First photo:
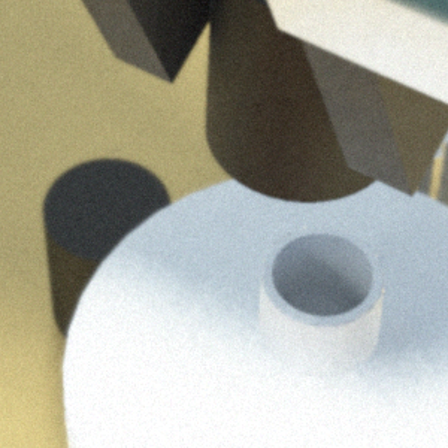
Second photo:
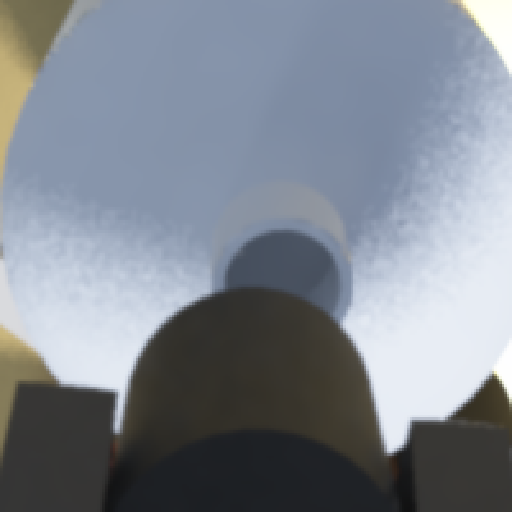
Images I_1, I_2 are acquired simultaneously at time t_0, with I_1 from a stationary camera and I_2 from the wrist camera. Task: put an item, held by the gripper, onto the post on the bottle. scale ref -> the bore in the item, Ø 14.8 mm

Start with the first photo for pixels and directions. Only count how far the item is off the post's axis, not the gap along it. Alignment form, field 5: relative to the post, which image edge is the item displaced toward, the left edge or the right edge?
Left edge

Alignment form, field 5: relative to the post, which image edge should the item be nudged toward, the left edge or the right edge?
Right edge

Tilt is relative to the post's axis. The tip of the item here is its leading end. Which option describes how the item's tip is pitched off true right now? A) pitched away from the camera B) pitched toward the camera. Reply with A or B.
B

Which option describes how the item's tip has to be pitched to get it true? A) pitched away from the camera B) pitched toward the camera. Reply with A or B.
A

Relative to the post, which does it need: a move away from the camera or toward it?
toward
